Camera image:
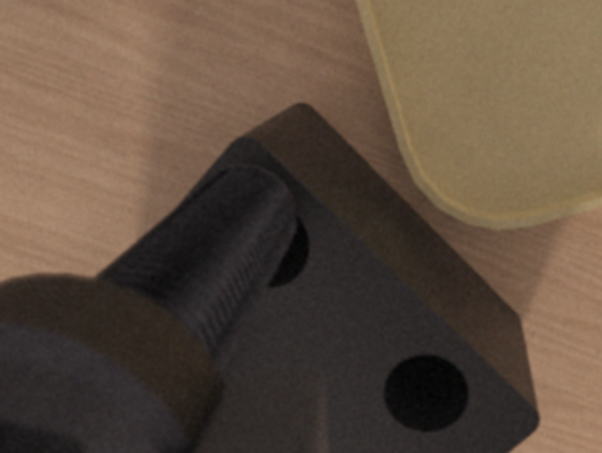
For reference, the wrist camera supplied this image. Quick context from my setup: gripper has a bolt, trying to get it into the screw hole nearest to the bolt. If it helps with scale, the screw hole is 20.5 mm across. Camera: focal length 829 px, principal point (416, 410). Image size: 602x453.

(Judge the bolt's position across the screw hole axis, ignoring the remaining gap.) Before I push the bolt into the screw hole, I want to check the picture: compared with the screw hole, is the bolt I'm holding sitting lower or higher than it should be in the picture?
higher

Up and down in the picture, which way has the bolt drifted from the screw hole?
Up

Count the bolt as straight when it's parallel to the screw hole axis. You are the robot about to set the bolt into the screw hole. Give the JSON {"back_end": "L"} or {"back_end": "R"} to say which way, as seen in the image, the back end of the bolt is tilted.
{"back_end": "R"}
